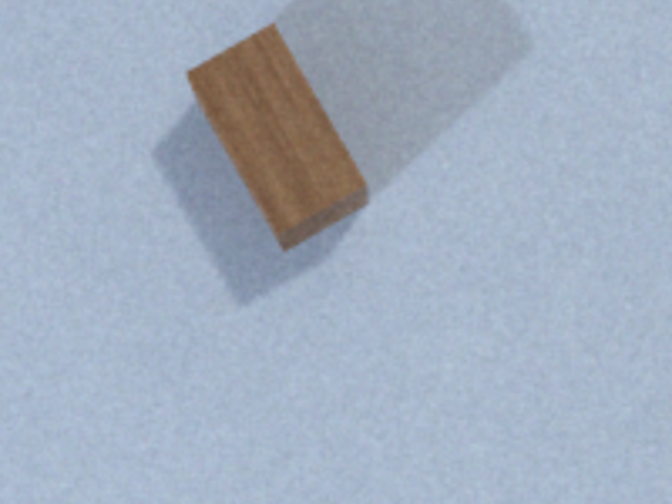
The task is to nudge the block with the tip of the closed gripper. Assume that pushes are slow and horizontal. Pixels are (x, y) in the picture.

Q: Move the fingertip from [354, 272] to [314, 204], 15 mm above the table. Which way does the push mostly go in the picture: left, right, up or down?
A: up

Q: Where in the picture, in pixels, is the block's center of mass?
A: [278, 140]

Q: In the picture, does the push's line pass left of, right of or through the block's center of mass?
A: Through it

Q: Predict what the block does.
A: It slides along with almost no turn.
